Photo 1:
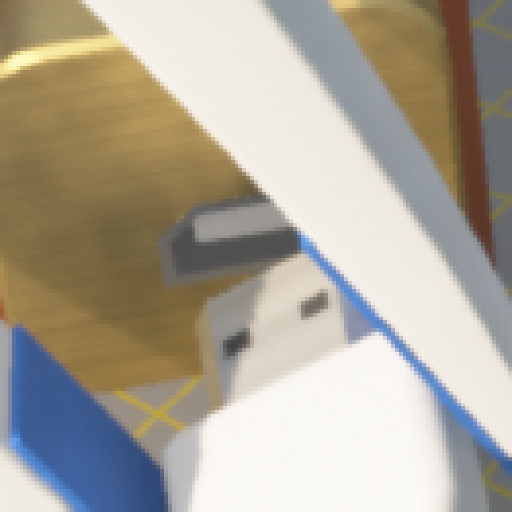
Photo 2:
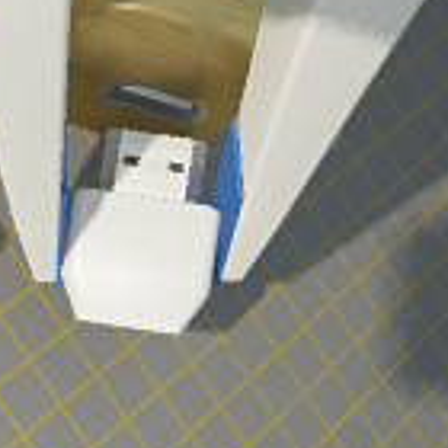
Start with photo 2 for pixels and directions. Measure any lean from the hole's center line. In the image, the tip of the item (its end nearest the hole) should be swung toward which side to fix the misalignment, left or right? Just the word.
left
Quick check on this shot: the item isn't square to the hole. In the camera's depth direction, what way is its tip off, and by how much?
Toward the camera, 16°
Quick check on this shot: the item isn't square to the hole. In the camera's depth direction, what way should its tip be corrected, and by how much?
Away from the camera, 16°
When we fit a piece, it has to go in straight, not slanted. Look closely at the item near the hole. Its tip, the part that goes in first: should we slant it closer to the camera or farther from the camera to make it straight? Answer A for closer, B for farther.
B
